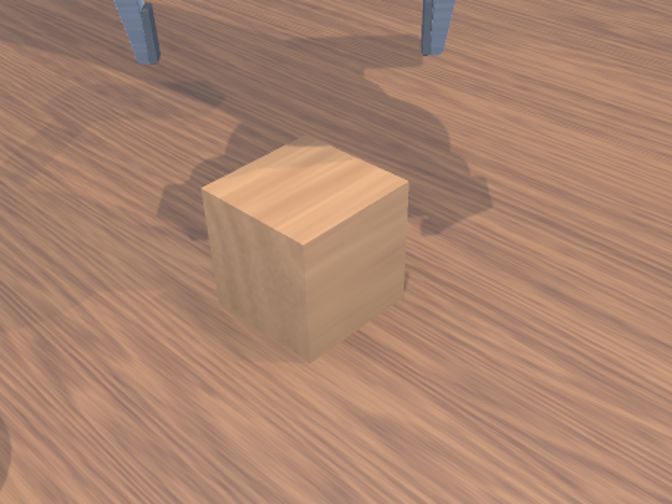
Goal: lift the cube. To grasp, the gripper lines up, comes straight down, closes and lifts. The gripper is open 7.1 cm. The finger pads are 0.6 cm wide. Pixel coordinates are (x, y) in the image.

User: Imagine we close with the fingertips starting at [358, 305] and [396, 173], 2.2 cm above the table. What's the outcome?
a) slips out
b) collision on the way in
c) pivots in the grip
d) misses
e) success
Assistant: a
